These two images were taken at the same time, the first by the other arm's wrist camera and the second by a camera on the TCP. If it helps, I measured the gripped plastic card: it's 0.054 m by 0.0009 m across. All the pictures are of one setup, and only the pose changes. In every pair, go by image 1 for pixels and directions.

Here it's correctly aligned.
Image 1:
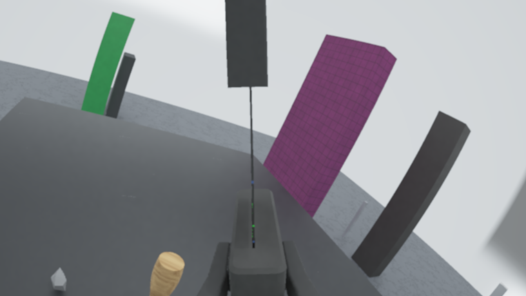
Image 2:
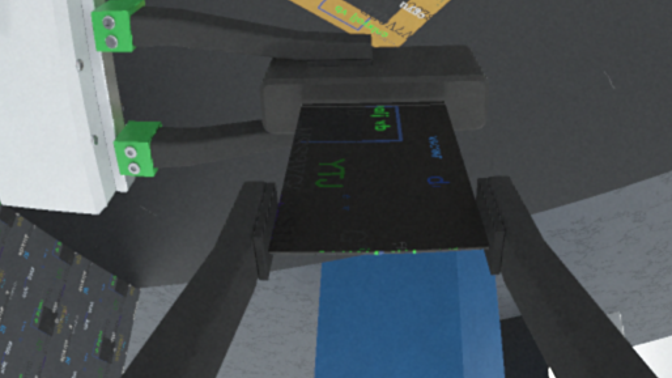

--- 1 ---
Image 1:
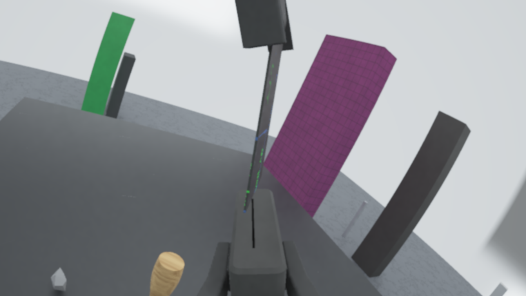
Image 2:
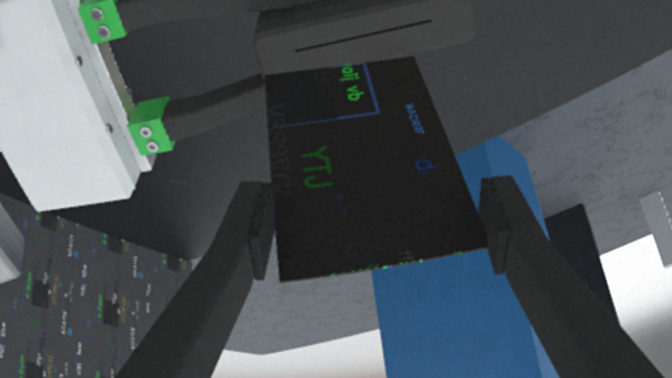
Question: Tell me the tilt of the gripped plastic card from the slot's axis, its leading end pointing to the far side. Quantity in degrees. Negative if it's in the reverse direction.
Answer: -4
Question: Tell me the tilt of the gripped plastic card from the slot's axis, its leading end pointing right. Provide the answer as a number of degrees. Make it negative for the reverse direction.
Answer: -10
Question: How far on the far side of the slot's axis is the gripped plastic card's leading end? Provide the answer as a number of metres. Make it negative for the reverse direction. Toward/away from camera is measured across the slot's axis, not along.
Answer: -0.0100
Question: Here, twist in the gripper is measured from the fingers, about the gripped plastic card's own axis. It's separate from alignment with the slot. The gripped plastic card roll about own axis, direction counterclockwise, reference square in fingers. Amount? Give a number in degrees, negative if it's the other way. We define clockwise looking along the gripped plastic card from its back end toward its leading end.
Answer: 1
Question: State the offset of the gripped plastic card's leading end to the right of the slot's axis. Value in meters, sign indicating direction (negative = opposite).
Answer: 0.0007
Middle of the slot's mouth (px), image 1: (253, 219)

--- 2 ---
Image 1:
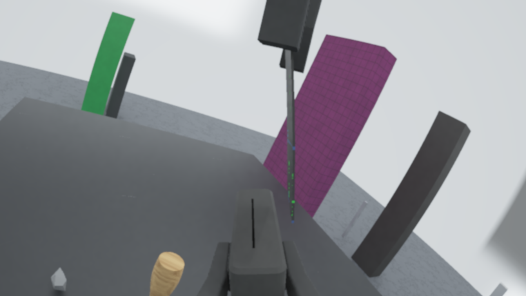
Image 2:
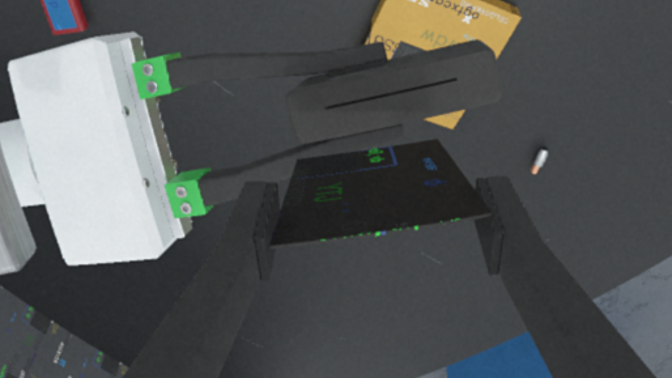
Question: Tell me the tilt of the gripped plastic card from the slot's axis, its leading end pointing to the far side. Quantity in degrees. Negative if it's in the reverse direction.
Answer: -8
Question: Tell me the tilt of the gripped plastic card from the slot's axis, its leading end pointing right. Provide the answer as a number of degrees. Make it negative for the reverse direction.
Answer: 1
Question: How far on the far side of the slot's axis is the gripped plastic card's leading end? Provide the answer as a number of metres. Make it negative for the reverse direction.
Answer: -0.0106
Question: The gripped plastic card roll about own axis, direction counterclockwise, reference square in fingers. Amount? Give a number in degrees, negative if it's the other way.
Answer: 7
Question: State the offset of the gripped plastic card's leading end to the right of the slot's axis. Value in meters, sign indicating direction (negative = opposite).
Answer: 0.0180
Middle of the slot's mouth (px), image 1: (253, 219)

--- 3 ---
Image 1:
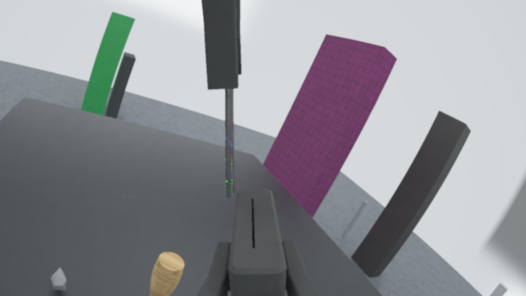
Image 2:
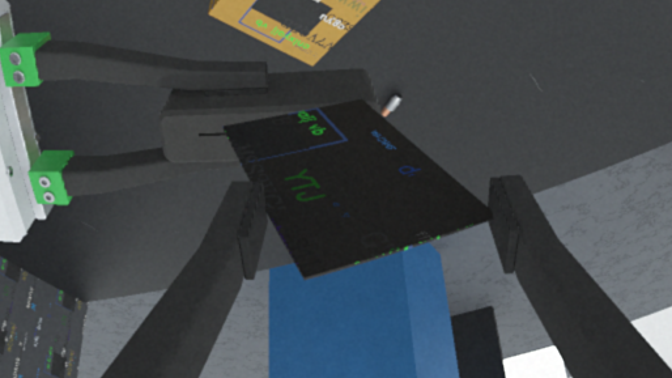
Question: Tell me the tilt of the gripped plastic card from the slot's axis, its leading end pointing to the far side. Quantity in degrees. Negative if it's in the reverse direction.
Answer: -19
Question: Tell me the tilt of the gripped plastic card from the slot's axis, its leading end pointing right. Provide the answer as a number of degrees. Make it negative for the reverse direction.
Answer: -1
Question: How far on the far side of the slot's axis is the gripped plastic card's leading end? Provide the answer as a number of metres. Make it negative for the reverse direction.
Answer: 0.0118
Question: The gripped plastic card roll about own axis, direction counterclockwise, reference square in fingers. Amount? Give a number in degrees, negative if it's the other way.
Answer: 0
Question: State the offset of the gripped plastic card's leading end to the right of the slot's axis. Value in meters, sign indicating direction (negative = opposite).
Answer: -0.0113
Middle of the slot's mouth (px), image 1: (253, 219)

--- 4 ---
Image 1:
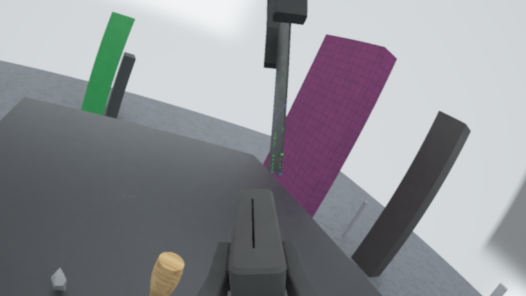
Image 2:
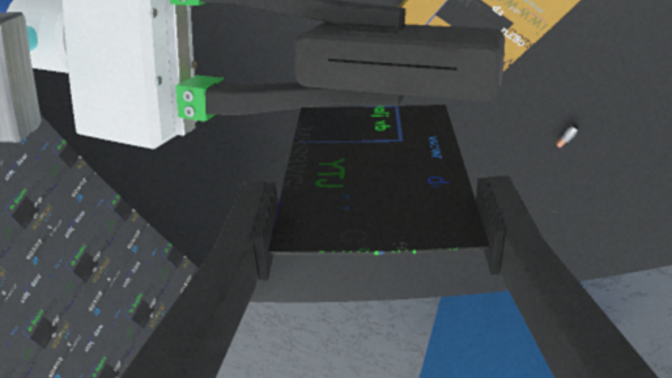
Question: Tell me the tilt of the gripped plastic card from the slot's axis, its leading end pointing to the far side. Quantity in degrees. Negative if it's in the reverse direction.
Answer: -17
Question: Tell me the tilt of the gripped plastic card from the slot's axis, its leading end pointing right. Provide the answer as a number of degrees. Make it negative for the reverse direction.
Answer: -5
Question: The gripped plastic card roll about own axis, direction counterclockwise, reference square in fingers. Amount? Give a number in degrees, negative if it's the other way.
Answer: 0
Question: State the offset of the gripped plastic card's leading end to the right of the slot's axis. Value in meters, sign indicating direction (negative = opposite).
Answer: 0.0103
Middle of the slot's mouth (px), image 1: (253, 219)

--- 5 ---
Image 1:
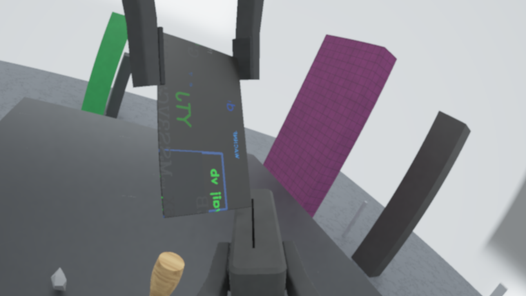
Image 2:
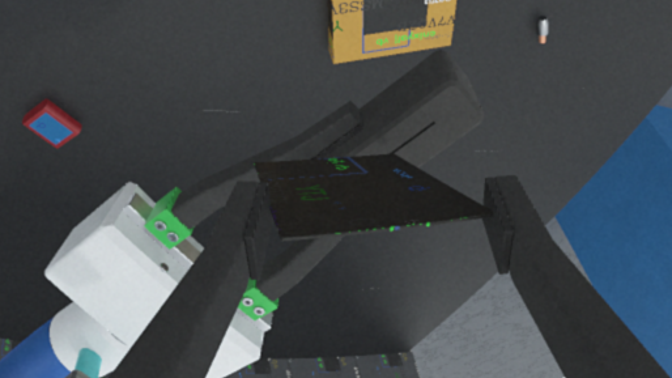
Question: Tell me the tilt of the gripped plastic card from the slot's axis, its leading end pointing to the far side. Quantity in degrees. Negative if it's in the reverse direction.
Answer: -23
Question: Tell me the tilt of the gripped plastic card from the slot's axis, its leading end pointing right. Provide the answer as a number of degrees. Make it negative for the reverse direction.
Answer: 2
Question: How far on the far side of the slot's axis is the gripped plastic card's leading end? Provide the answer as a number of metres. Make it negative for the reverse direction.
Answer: -0.0106
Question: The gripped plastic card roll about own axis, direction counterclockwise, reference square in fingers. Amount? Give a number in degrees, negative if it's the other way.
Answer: 0
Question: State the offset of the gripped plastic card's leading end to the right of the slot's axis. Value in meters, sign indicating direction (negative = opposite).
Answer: -0.0195
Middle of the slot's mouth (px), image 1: (253, 219)
